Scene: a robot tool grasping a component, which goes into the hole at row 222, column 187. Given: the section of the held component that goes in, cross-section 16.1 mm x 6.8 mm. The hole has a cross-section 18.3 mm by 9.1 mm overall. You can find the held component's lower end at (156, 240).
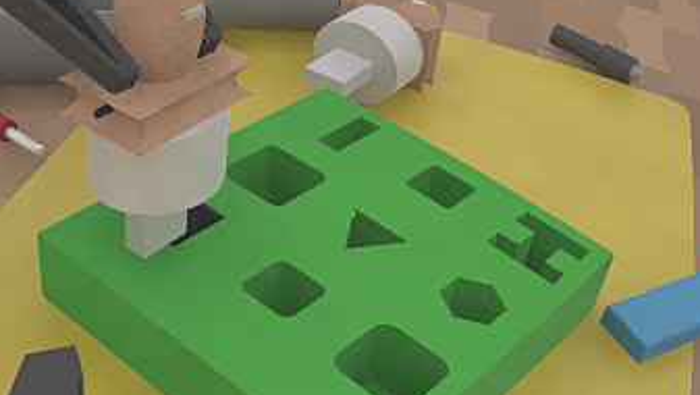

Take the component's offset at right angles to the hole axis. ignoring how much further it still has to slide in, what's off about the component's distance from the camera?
it's too close

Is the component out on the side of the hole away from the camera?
No

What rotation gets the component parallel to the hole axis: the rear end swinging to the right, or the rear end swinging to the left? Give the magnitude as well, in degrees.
0 deg

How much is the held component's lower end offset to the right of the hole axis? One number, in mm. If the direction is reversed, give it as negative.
-8.2
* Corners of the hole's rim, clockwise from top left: (151, 228), (199, 202), (222, 217), (174, 244)
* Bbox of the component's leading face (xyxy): [127, 222, 184, 259]
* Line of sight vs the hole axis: 52 deg
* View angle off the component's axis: 51 deg
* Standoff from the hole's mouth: 2.7 mm
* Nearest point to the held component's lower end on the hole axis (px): (187, 214)
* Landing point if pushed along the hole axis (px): (156, 248)
